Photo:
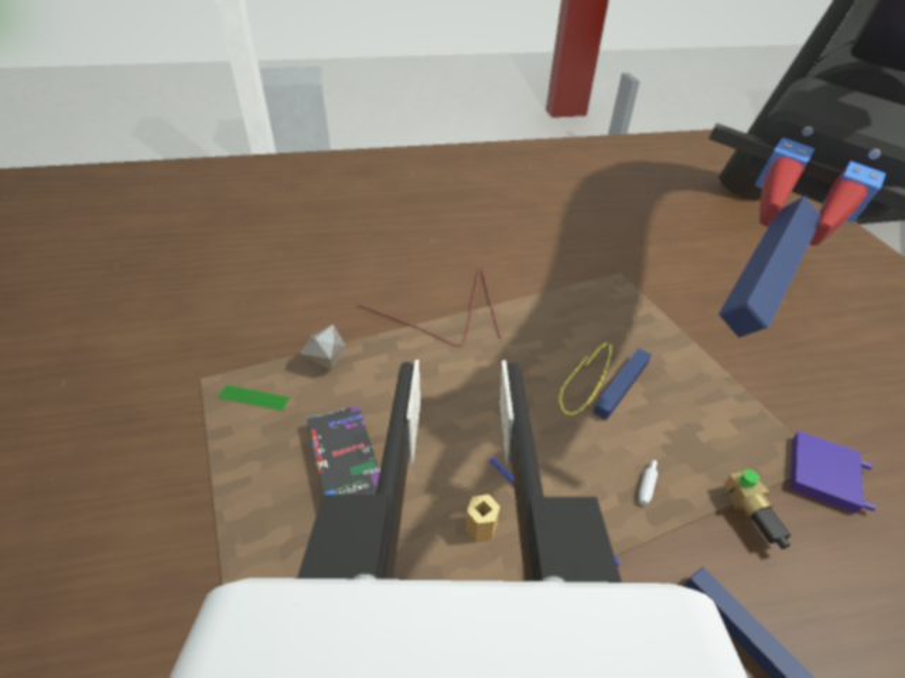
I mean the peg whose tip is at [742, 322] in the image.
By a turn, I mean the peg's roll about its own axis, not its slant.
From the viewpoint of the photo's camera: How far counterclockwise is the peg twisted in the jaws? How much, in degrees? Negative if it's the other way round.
-29.3

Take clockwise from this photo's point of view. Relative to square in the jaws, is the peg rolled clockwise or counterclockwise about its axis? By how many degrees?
Clockwise, 29.3°

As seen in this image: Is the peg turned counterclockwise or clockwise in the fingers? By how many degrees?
Clockwise, 29.3°

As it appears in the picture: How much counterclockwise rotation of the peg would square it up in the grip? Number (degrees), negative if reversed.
29.3
